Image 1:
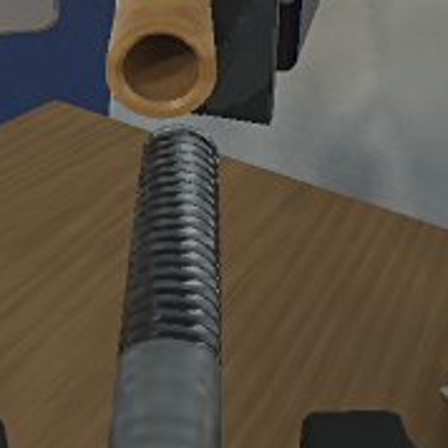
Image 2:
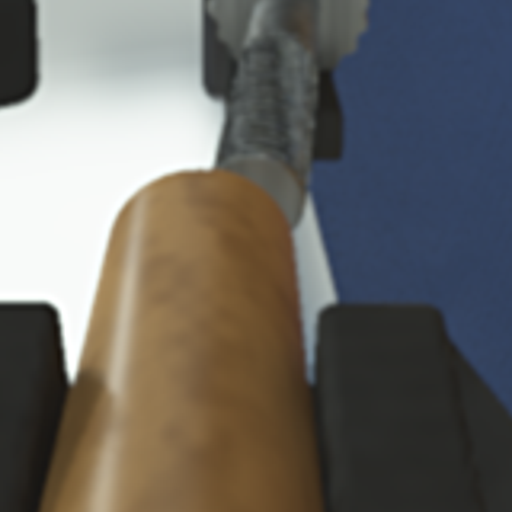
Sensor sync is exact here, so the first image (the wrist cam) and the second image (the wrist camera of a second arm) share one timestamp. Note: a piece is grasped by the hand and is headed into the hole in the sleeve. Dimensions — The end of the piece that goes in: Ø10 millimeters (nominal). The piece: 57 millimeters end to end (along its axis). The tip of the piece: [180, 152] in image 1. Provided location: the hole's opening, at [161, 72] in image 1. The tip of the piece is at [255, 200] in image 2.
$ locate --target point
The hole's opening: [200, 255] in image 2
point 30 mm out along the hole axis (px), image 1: [154, 215]
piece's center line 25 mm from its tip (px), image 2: [275, 82]
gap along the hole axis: 12.4 mm
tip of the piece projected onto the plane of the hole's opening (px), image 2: [258, 284]
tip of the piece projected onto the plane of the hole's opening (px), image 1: [179, 101]
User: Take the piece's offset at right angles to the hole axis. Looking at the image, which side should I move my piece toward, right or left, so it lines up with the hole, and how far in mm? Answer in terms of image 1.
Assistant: Left, 2.7 mm
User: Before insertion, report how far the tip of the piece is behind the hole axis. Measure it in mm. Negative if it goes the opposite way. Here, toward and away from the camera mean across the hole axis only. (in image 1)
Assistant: 4.7
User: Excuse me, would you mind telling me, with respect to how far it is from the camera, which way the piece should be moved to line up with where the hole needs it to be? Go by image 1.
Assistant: Nearer the camera
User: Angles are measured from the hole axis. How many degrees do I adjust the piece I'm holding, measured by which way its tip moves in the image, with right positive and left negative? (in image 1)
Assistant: -2°
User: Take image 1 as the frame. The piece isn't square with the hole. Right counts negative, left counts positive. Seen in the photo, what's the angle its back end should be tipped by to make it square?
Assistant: -2°
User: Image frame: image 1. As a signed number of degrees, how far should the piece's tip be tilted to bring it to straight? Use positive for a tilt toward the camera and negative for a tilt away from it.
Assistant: -7°
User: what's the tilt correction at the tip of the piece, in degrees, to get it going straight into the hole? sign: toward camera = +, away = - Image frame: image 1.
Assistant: -7°
